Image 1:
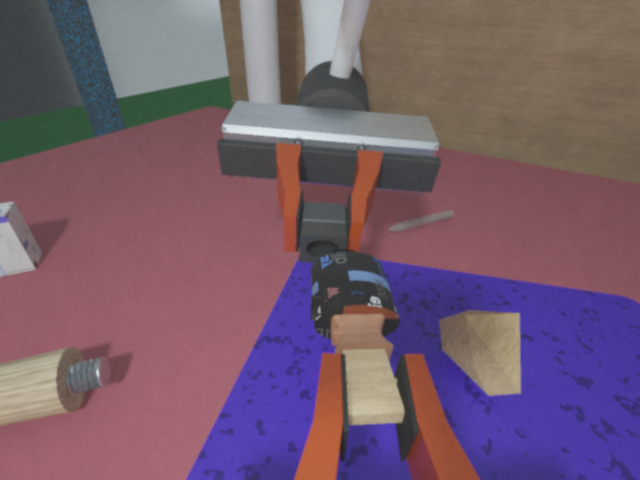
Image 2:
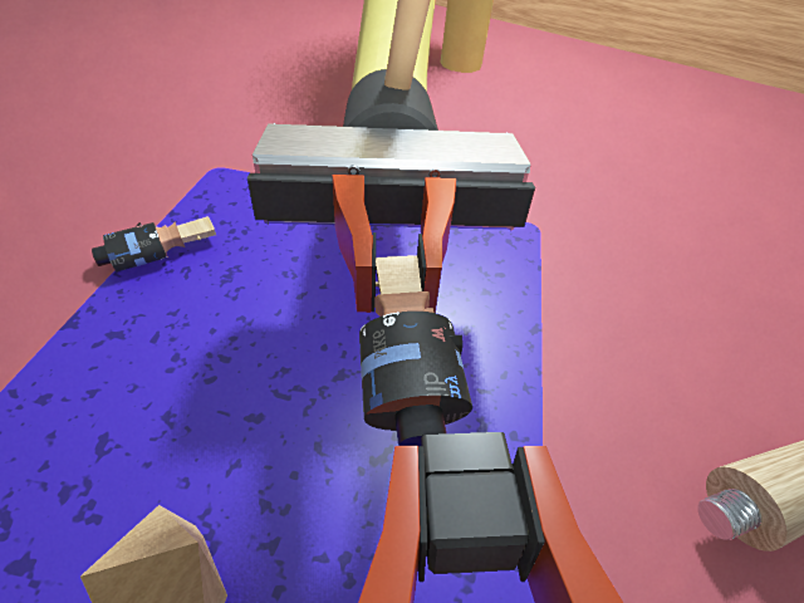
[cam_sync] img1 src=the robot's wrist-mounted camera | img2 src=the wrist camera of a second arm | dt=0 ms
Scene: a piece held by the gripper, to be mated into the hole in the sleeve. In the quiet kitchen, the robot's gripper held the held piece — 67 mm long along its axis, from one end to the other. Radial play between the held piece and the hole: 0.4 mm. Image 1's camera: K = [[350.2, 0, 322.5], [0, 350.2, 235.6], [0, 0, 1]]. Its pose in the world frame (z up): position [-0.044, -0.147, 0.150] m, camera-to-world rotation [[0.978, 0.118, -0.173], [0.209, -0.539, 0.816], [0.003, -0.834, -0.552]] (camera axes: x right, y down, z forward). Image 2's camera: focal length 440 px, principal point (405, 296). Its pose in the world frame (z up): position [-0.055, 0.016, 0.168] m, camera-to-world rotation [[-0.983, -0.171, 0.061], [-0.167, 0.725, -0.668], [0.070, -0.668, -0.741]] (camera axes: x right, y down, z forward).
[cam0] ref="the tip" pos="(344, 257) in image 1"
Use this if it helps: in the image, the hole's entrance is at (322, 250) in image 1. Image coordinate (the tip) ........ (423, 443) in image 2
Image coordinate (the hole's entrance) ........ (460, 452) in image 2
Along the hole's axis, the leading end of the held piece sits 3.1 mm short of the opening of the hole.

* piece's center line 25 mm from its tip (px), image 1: (352, 300)
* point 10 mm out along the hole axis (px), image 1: (322, 267)
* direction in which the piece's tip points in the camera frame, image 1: [-0.07, -0.57, 0.82]
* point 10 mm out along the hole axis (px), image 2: (455, 417)
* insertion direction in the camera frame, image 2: [0.04, 0.64, -0.77]
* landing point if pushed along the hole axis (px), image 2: (424, 454)
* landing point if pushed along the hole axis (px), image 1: (344, 252)
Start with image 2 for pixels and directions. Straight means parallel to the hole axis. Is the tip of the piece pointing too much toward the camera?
No
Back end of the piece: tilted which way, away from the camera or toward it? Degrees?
Toward the camera, 8°
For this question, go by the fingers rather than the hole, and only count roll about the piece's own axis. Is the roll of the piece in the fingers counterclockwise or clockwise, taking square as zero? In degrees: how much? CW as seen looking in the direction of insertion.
2° clockwise
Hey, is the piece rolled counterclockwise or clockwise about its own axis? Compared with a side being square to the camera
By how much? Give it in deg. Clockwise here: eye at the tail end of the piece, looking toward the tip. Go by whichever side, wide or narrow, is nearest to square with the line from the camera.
6° counterclockwise
